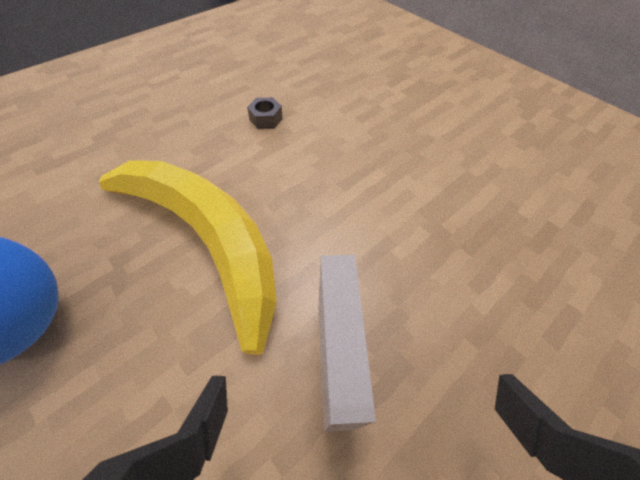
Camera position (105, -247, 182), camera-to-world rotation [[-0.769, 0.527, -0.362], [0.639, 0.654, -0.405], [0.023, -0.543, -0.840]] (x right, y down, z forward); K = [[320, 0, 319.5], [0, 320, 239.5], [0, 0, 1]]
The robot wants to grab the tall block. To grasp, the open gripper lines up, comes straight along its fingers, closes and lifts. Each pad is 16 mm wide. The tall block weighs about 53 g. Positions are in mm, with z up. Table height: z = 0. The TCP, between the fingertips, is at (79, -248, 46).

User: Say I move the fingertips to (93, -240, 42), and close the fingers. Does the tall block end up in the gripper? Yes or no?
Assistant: Yes

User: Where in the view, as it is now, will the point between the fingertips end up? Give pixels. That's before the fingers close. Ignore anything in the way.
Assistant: (349, 438)

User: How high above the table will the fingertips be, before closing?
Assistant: 42 mm

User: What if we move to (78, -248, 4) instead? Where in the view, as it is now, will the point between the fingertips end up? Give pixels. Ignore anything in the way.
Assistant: (352, 403)

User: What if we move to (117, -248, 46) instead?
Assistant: (283, 470)

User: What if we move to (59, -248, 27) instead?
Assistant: (388, 368)

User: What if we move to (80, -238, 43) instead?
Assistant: (376, 417)
